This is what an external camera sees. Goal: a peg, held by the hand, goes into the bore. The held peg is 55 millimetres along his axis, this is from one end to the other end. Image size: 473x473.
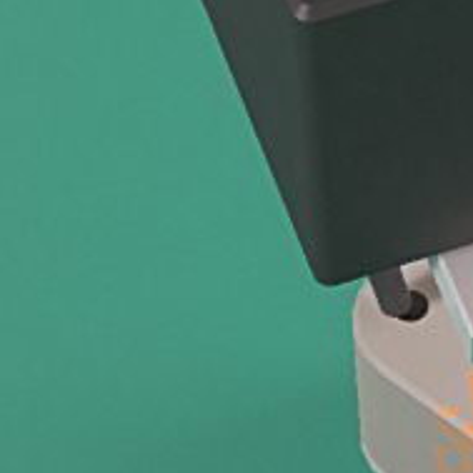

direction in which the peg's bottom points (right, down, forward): [0.13, 0.48, 0.87]
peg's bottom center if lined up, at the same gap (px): (409, 299)
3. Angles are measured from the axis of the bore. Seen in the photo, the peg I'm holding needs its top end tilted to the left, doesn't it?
No
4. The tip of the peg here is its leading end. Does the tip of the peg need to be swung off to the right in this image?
No.
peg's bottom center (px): (395, 302)
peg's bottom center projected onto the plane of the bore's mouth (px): (395, 309)
